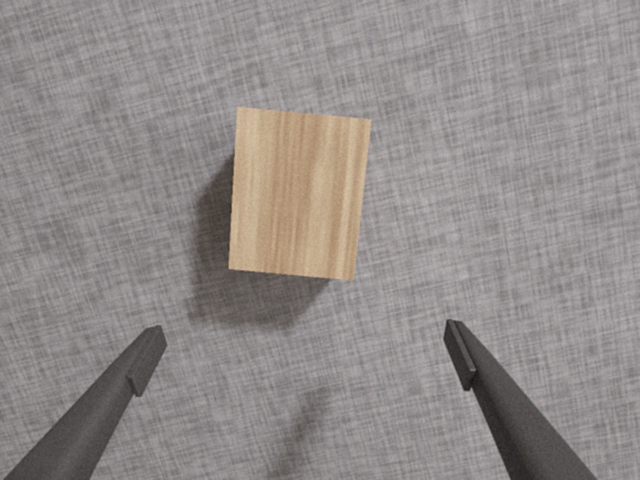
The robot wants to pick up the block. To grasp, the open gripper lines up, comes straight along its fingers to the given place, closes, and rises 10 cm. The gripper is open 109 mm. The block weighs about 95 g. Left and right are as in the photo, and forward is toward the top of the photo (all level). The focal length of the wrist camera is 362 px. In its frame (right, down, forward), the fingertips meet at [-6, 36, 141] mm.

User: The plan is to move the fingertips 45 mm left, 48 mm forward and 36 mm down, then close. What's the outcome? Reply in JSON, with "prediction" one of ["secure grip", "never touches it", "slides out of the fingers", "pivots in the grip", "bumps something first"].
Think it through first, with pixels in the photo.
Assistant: Open fingertips: [97, 206] and [327, 200]
Their height above the table: 27 mm
Way in: a finger hits the block at [332, 225].
Answer: {"prediction": "bumps something first"}
